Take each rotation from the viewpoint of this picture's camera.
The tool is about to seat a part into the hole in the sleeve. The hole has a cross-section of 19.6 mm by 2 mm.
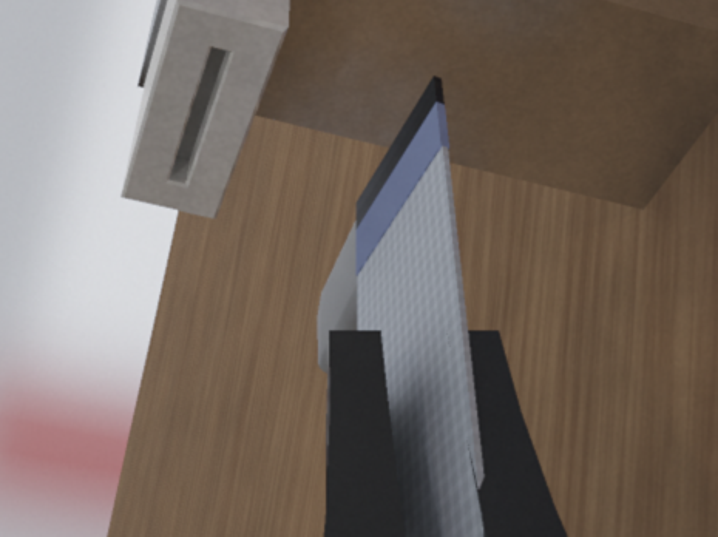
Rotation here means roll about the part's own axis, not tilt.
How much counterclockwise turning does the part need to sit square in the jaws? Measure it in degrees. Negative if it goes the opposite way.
+21
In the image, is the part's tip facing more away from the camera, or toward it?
Away
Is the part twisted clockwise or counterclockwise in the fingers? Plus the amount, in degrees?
Clockwise, 21 degrees
